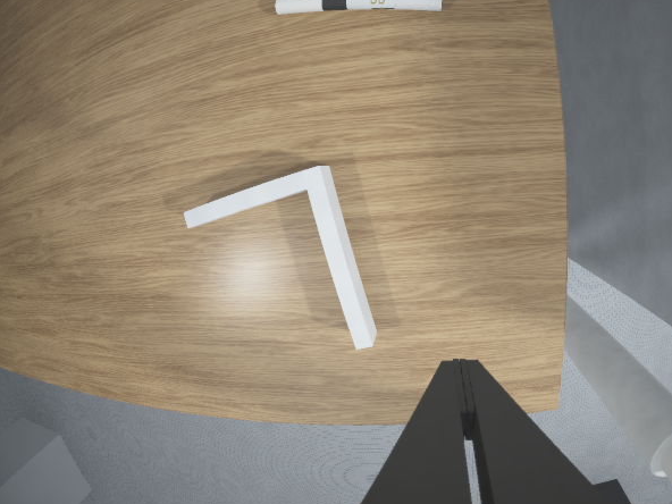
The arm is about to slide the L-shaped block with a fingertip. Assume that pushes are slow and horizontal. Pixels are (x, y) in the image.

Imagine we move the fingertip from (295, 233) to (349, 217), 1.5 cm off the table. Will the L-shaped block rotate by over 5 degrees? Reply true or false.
false
